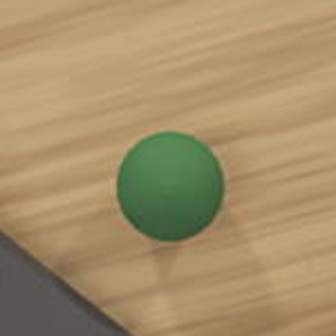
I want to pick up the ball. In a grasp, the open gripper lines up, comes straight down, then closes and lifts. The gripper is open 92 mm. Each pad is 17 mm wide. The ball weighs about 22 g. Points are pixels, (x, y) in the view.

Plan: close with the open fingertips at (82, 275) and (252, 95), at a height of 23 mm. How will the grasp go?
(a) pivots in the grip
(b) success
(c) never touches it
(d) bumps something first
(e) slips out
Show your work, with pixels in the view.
Way in: clear.
The fingers overlap it by 18 mm from their tips.
Width at the pads: 40 mm
Once gripped, the pads press on it about 10° from head-on.
Weight: about 22 g
Center of mass: (170, 187), 1 mm horizontally from the middle of where it's gripped
The pads can hold that.
Answer: b
